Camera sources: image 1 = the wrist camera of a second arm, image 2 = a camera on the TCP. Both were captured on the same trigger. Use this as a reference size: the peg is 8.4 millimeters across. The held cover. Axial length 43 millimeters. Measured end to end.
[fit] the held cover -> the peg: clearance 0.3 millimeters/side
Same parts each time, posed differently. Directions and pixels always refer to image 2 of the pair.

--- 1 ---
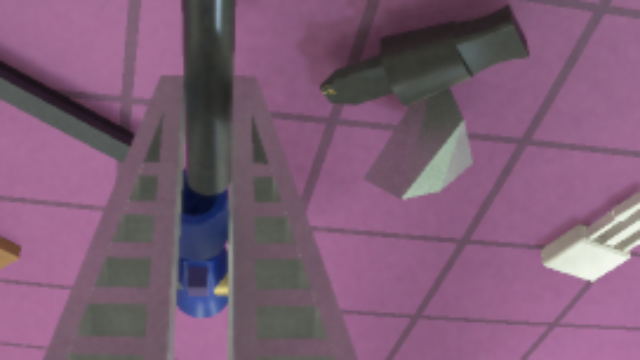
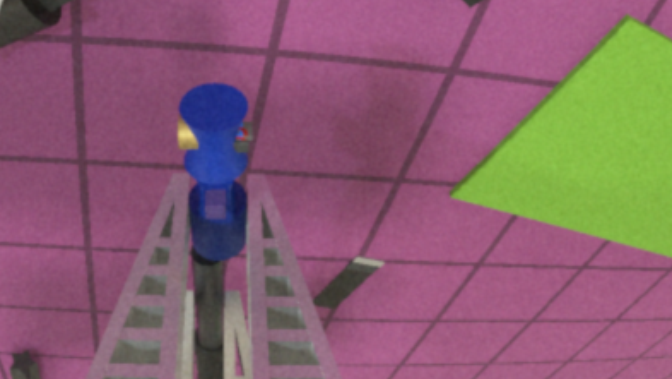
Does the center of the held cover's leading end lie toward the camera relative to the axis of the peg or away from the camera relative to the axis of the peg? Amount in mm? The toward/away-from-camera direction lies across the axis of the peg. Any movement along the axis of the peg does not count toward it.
0 mm
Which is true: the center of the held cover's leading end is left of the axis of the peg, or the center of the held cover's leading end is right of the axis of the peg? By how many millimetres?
Right, 3 mm
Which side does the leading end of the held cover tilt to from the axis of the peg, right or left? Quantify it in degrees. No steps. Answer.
Right, 1°
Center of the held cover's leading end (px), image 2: (219,238)

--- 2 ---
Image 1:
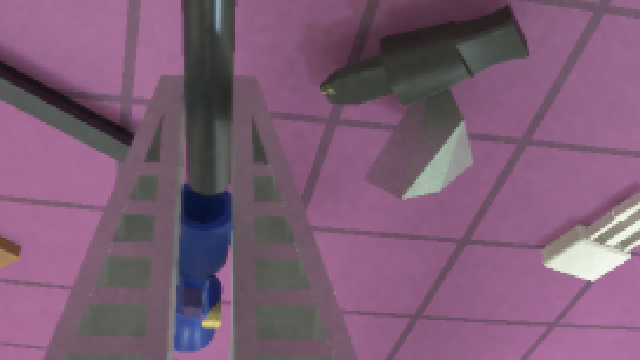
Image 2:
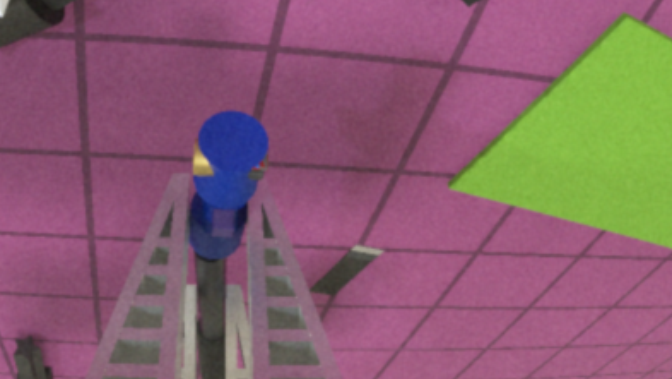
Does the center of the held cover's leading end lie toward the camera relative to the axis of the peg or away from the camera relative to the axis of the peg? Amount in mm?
Toward, 1 mm
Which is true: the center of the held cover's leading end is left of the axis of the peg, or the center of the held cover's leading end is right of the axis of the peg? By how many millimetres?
Right, 1 mm
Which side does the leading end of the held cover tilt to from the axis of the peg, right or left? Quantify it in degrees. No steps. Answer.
Left, 5°
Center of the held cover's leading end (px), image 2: (214,234)

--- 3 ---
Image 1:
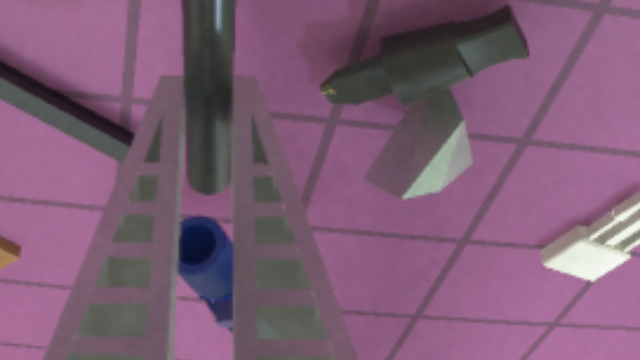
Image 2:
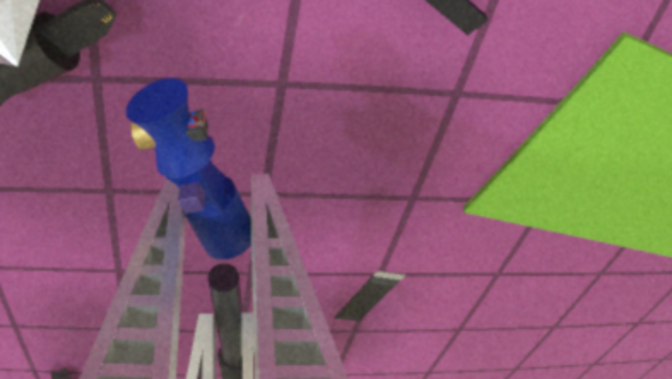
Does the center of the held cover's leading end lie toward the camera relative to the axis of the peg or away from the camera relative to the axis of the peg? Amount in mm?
Toward, 1 mm
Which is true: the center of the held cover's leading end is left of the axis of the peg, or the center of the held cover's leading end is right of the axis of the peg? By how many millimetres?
Right, 3 mm
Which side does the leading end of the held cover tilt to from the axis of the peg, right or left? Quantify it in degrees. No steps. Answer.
Right, 15°
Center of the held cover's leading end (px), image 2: (230,238)

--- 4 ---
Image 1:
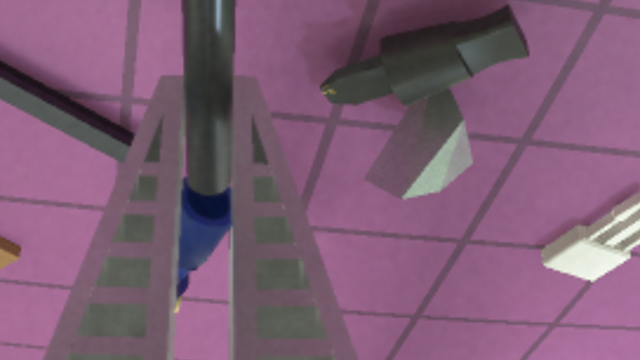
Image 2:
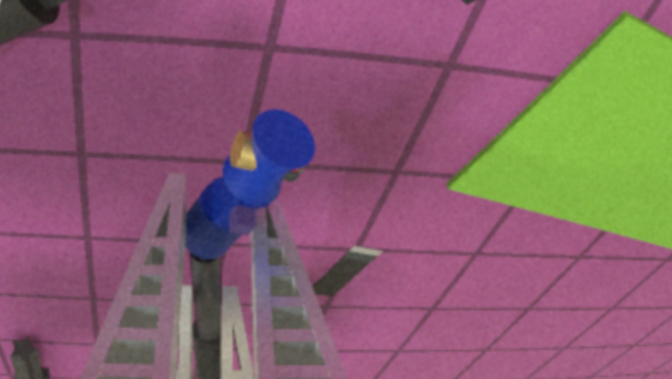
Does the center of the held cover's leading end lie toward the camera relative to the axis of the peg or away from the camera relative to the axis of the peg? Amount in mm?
0 mm
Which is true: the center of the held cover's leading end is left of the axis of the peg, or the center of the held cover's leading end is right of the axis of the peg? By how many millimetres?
0 mm
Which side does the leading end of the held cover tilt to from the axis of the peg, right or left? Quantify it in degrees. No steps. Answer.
Left, 22°
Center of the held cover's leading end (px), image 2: (204,234)

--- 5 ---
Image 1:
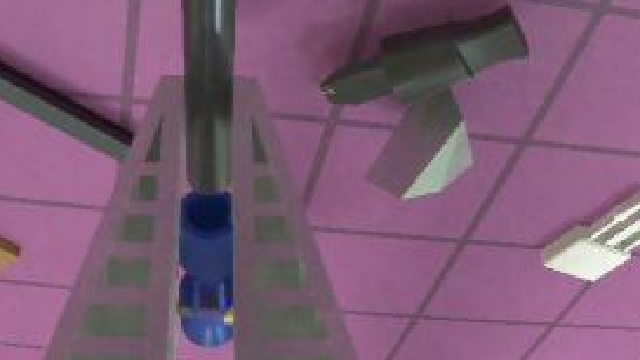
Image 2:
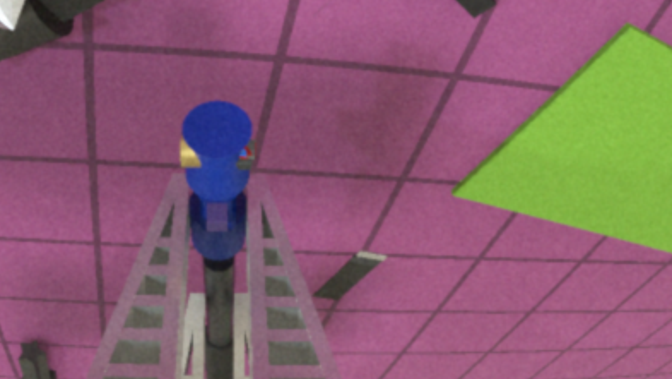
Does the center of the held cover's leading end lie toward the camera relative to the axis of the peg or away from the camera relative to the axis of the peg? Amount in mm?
0 mm
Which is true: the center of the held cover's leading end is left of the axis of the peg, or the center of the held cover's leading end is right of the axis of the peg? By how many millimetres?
0 mm
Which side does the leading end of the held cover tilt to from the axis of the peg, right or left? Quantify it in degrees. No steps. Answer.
0°
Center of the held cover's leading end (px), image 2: (218,235)
